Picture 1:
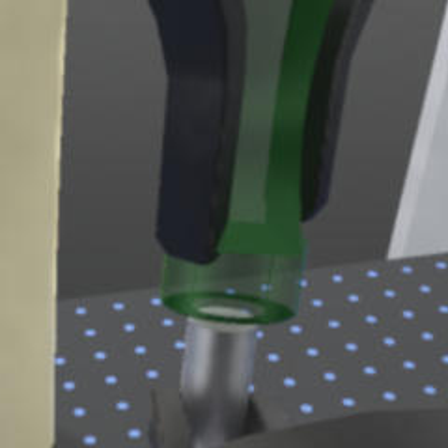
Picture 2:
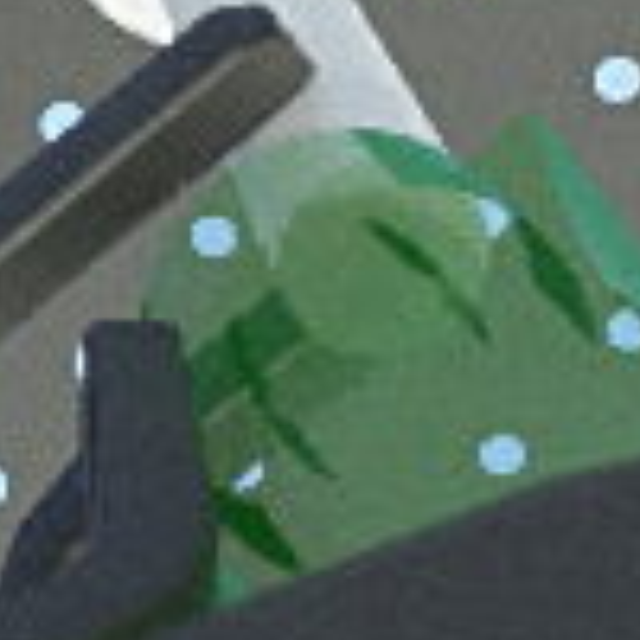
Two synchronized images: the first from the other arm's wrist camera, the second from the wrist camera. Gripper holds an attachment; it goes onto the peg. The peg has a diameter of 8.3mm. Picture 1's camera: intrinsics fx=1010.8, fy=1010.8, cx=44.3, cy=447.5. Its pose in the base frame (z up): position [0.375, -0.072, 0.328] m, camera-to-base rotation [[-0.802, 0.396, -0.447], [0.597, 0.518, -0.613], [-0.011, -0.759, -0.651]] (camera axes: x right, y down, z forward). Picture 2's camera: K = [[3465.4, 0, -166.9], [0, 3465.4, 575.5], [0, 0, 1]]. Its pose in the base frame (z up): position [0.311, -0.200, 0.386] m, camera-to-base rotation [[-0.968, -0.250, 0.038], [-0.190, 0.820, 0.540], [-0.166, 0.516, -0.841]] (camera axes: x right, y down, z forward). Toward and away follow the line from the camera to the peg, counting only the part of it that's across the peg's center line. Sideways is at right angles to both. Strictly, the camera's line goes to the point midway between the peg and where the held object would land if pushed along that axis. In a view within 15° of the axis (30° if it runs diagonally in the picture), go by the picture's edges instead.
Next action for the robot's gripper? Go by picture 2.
Tilt the attachment's back end 6° to the left, pivoting on its leading end. Move the attachment 2.8 mm to the right. Then guide it straight on.
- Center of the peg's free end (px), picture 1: (223, 319)
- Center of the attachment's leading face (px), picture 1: (228, 307)
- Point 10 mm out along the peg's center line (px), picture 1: (233, 236)
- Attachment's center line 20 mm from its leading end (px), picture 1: (251, 125)
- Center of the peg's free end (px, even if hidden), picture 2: (384, 258)
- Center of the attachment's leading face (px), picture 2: (335, 322)
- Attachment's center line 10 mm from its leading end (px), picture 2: (404, 407)
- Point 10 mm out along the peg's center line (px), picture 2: (431, 349)
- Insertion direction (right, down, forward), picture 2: [-0.03, -0.42, 0.91]
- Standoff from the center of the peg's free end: 2.5 mm
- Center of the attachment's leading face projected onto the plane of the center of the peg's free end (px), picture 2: (325, 299)
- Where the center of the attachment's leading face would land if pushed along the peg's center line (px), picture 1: (225, 327)
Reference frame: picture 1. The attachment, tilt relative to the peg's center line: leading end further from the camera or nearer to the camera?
Nearer
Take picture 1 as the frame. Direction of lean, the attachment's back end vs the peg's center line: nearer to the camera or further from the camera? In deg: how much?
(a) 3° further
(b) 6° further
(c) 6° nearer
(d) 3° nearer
b
